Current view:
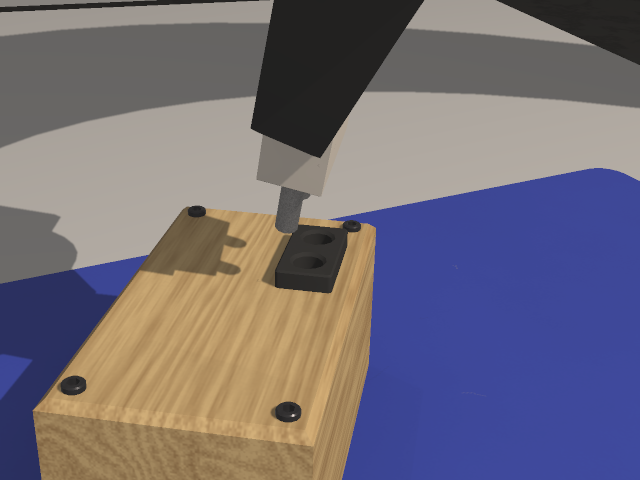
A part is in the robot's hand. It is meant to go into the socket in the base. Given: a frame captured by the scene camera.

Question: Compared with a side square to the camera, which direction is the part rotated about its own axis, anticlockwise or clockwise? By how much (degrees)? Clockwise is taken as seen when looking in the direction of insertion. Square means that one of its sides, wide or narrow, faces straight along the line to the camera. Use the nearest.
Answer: 7 degrees clockwise
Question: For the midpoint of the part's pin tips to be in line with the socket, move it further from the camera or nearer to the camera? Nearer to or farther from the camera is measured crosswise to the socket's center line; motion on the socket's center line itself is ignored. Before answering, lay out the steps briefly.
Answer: Tip at [293, 209], socket at [313, 248]
Gap along the axis ≈ 13.0 mm
Pushed straight in, it lands at [292, 263]
Its miss has a component of 15.5 px nearer to the camera
Scale that way ≈ 2.05 px/mm
Offset = 15.5 / 2.05 = 7.6 mm
Answer: Further
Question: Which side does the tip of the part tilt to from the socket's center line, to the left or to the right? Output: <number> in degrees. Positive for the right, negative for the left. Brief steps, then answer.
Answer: Tip at [293, 209]
10 mm back along its center line: [300, 171]
If it were straight, that would be at [293, 165]
The difference has a component of 6.5 px to the right
At about 4.85 px/mm, that's 6.5 / 4.85 = 1.3 mm
Its top leans asin(1.3 / 10) = 7° that way, so its tip points to the left
Answer: -7
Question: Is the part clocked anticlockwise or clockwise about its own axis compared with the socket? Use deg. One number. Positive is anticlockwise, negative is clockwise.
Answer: -1
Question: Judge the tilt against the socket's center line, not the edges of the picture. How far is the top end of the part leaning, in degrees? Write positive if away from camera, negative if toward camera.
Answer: -15°
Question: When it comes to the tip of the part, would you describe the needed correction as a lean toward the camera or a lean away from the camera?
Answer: Toward
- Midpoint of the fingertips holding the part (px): [305, 99]
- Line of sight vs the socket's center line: 63 degrees
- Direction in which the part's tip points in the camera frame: [-0.17, 0.75, 0.64]
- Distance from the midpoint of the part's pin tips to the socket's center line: 8.8 mm
